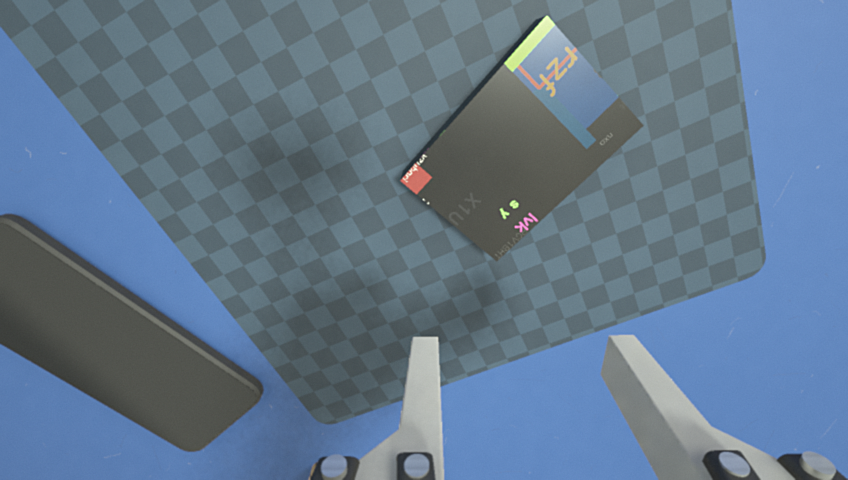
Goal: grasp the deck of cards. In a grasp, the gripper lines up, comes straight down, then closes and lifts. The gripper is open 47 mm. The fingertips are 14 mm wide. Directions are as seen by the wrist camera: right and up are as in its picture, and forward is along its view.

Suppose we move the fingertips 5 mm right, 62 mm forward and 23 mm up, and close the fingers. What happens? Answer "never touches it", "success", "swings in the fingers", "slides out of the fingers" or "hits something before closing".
never touches it
